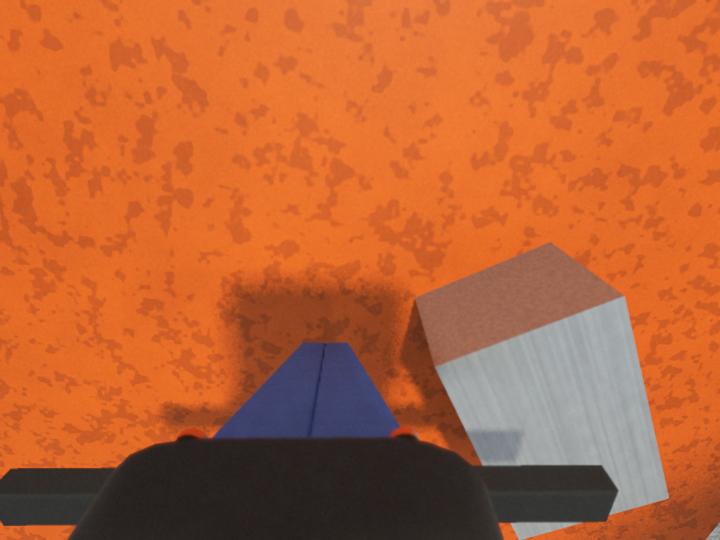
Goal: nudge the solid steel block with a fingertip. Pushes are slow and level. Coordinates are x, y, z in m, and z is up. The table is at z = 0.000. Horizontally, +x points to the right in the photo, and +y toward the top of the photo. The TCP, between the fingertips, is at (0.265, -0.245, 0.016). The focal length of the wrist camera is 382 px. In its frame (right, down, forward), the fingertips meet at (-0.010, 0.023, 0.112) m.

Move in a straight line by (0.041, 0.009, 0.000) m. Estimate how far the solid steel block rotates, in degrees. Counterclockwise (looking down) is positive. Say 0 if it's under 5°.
-25

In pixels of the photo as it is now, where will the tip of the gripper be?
(469, 319)

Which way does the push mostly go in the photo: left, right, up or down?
right
